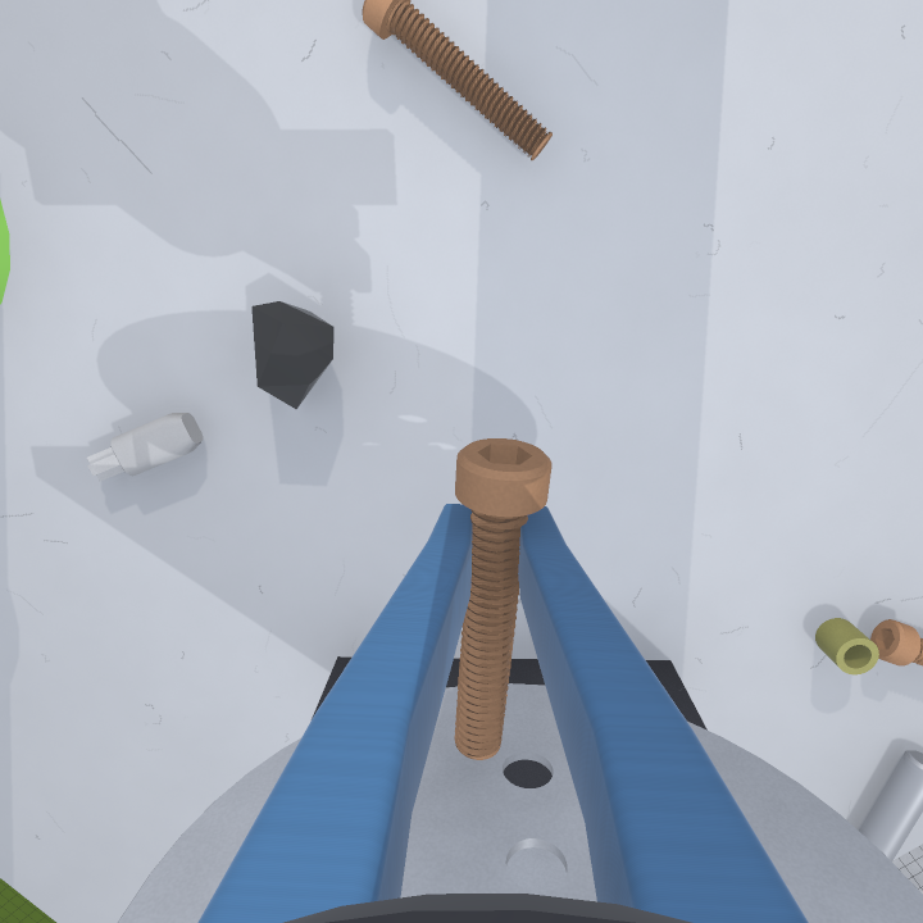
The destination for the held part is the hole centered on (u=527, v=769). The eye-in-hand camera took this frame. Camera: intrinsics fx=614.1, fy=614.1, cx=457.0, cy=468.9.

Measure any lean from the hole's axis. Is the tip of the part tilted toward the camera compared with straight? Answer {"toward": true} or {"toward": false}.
{"toward": false}

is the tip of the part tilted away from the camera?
yes

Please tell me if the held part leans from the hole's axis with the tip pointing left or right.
Left
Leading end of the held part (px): (477, 741)
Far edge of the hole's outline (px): (526, 751)
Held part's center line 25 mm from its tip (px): (485, 664)
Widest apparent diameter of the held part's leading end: 46 px
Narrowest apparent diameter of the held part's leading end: 38 px
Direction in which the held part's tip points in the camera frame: [-0.05, 0.90, 0.42]
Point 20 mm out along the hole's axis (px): (528, 700)
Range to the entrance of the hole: 17.2 cm
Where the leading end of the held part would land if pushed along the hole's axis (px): (477, 768)
